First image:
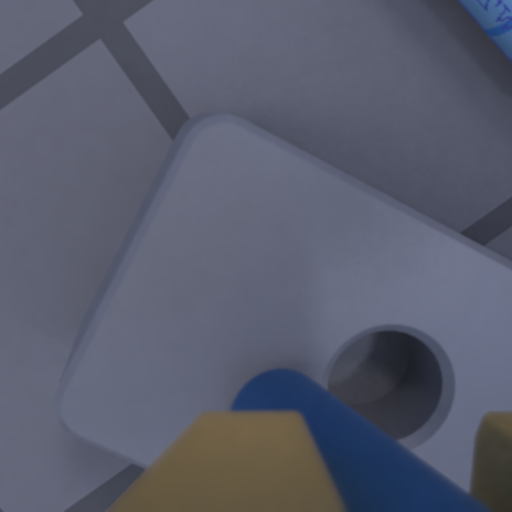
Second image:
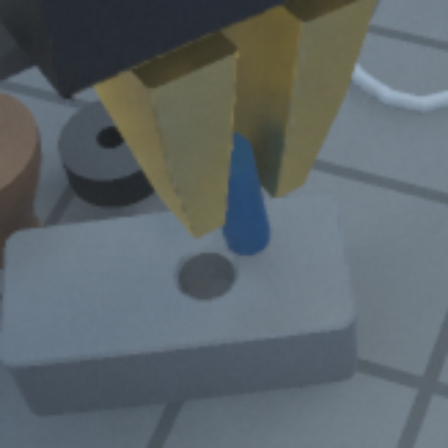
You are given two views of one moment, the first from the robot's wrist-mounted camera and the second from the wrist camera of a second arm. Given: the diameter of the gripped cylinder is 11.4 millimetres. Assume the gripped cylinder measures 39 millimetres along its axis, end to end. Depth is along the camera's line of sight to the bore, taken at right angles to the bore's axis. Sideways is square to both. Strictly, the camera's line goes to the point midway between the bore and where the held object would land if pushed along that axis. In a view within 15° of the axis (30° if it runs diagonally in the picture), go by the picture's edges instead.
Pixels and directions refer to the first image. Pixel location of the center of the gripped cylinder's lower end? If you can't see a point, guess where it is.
[279, 420]
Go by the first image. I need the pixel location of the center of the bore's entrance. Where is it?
[388, 390]
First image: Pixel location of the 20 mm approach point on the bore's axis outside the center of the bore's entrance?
[463, 482]
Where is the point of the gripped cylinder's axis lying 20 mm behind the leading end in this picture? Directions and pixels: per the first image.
[349, 493]
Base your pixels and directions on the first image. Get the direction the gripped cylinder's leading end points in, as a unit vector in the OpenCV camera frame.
[-0.19, -0.01, 0.98]
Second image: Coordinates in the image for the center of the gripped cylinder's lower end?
[247, 234]
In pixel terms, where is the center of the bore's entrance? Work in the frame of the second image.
[206, 273]
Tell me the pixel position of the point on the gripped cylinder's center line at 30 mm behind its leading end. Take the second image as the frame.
[231, 174]
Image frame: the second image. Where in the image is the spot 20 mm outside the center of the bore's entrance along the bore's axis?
[195, 223]
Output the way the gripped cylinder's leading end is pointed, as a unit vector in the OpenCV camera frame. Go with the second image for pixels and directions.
[0.05, 0.46, 0.89]
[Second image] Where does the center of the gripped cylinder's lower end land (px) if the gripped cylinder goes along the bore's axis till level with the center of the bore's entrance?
[249, 242]
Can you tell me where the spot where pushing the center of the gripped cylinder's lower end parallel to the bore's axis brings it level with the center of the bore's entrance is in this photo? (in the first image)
[274, 407]
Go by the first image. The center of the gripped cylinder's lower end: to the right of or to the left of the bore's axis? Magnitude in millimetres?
left, 12 mm
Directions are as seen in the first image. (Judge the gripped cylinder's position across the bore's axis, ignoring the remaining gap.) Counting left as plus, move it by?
-12 mm
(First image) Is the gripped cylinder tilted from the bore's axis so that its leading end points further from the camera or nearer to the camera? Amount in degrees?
further, 3°
